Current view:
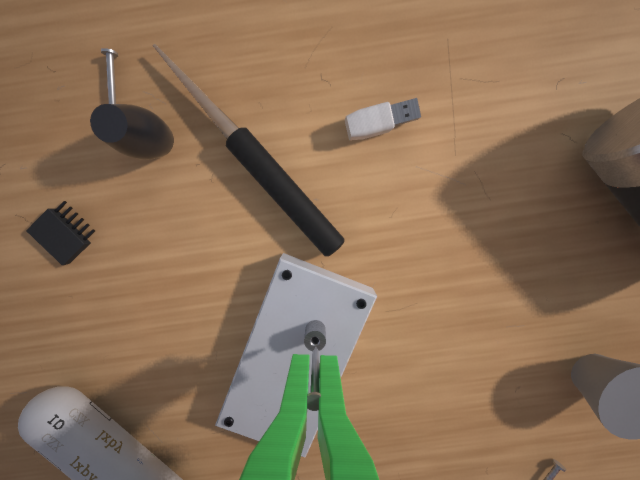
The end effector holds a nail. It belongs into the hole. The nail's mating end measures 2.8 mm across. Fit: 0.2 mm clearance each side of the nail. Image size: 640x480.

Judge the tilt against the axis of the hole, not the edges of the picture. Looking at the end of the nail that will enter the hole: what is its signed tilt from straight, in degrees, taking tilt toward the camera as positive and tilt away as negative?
6°
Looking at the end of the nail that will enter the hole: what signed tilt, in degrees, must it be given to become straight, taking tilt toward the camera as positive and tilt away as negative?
-6°
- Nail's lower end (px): (316, 346)
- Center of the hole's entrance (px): (315, 341)
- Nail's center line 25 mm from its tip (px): (314, 392)
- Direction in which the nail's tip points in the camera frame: [0.00, -0.25, 0.97]
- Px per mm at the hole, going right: 2.4
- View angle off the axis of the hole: 27 degrees
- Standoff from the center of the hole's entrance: 4.1 mm
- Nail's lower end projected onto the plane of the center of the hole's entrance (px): (316, 341)
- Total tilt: 6 degrees
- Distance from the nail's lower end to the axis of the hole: 0.6 mm
